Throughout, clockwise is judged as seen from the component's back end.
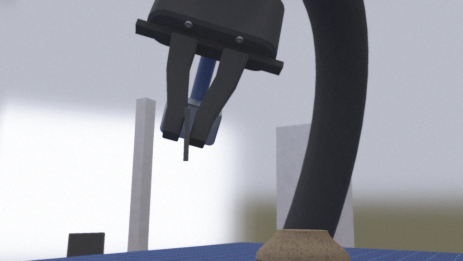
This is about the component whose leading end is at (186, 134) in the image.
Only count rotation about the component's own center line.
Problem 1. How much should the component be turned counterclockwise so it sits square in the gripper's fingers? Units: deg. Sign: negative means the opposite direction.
+13

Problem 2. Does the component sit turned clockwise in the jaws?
yes
